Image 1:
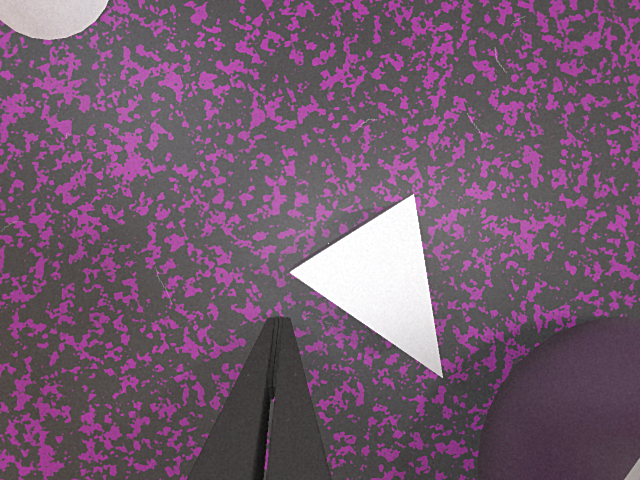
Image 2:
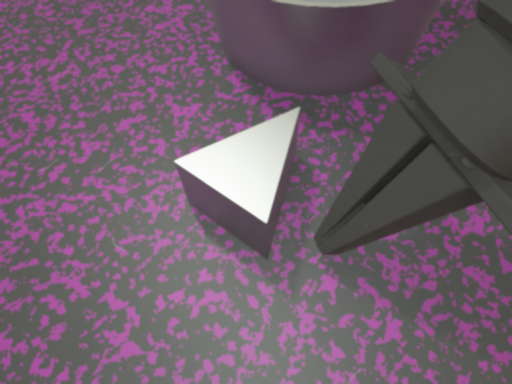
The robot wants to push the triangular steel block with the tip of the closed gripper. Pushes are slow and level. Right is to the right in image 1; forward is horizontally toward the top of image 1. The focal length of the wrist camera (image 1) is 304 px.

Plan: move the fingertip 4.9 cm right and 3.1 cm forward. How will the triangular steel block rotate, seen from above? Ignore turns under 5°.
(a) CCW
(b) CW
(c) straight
b
